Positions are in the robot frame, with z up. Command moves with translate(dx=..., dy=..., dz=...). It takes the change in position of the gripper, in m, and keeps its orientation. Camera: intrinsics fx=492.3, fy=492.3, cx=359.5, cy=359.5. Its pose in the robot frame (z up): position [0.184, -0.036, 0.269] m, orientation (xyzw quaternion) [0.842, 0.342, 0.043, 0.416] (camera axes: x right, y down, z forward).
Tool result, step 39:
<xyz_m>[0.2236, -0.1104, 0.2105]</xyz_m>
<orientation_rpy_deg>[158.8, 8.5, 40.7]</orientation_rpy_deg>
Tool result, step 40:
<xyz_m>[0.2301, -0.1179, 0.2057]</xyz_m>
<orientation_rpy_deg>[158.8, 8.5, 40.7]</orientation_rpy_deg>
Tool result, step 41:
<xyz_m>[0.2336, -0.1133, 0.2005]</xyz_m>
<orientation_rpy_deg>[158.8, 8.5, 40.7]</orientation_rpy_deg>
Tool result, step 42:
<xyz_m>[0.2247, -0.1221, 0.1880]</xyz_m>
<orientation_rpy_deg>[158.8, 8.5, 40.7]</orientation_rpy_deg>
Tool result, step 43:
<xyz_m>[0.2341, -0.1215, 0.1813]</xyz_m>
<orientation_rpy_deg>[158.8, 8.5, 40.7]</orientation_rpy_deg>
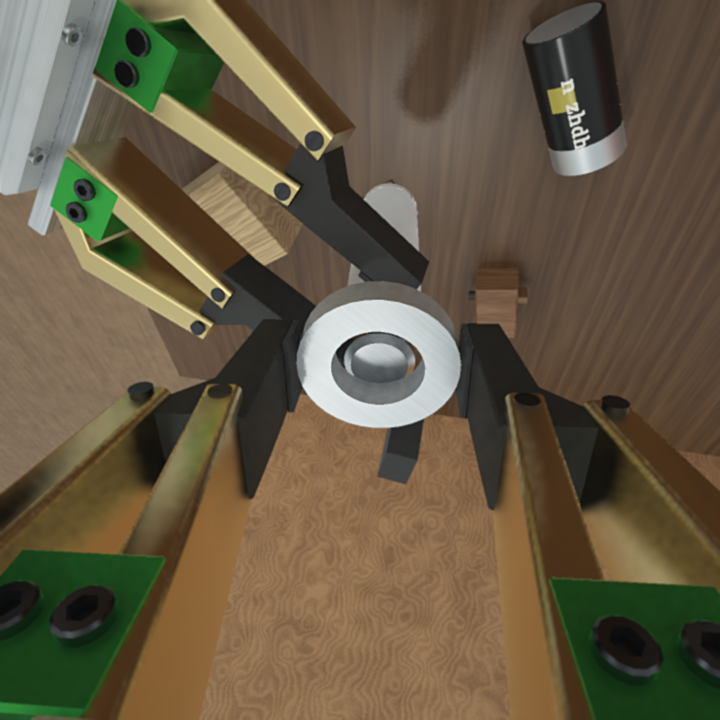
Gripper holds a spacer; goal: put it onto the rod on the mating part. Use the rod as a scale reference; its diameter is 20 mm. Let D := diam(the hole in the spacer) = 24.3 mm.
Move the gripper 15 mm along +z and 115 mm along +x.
translate(dx=0.1150, dy=0.0000, dz=0.0150)

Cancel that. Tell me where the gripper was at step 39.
[0.2236, -0.1104, 0.2105]
